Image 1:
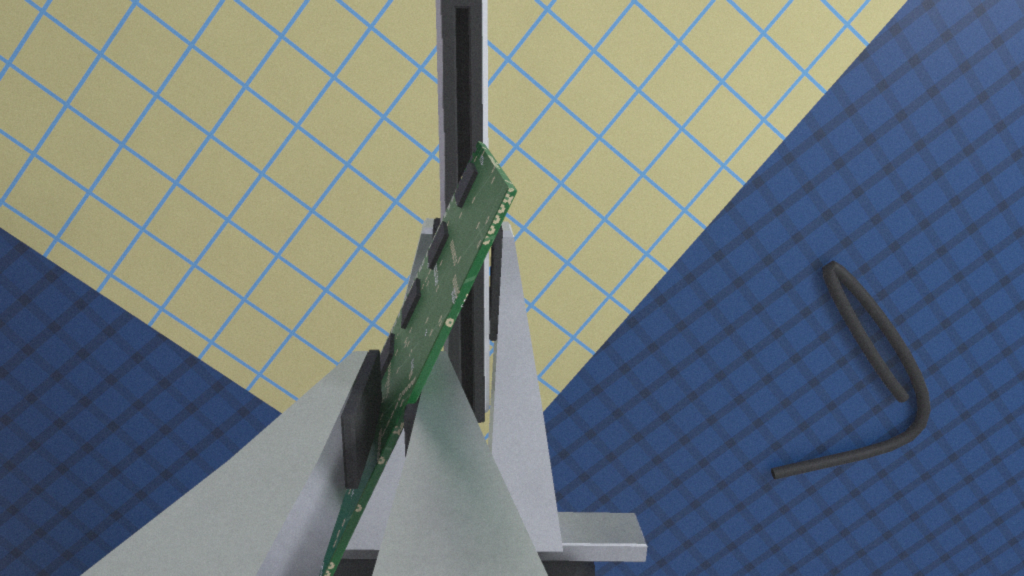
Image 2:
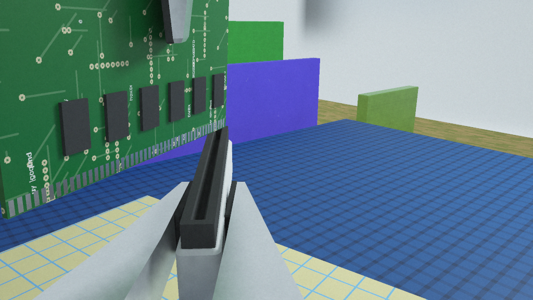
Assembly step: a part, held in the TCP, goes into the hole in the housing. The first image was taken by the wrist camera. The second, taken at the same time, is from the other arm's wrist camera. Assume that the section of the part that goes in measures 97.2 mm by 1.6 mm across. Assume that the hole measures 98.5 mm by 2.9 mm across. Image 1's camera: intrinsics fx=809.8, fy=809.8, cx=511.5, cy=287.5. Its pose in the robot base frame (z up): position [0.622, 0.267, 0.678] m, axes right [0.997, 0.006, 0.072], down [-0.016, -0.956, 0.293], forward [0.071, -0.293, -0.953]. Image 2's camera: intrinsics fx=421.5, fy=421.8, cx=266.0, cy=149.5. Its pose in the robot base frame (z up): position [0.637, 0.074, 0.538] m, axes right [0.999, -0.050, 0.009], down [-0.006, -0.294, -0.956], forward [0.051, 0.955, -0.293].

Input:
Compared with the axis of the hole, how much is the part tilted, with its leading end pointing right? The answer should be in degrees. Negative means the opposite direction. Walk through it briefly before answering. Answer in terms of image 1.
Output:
Leading end at (394, 329)
50 mm back along its center line: (388, 425)
If it were straight, that would be at (373, 426)
The difference has a component of 15.3 px right
At about 5.67 px/mm, that's 15.3 / 5.67 = 2.7 mm
Its rear end leans asin(2.7 / 50) = 3° that way, so its leading end points left
Final answer: -3
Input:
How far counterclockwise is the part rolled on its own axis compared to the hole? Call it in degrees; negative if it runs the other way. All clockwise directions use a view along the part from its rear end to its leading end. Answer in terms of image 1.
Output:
-26
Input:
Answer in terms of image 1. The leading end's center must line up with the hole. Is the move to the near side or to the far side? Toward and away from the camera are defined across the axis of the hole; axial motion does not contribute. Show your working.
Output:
Image 1: leading end at (394, 329), hole at (464, 225)
Image 2: leading end at (150, 157), hole at (211, 159)
Let g be the gap along the axis, d the offset away from image 1's camera, and s the offset to the right in image 1
s ≈ -13.6 mm
In image 1 it looks 24.2 mm out along the axis: 0.22 g + 0.96 d + 0.16 s = 24.2
In image 2 it looks 1.4 mm out along the axis: 0.95 g - 0.31 d - 0.07 s = 1.4
Solving: g = 8.8 mm, d = 25.5 mm
Final answer: Near side
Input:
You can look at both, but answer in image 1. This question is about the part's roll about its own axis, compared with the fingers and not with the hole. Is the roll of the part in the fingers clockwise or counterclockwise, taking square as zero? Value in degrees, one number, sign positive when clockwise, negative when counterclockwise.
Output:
+26
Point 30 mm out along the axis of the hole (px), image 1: (466, 257)
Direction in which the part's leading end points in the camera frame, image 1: [-0.12, -0.29, 0.95]
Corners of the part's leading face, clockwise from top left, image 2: (13, 213), (219, 127), (222, 128), (18, 215)
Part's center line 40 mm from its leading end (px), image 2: (146, 24)
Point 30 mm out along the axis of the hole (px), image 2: (208, 78)
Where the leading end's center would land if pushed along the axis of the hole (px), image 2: (152, 183)
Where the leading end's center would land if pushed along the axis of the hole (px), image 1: (397, 318)
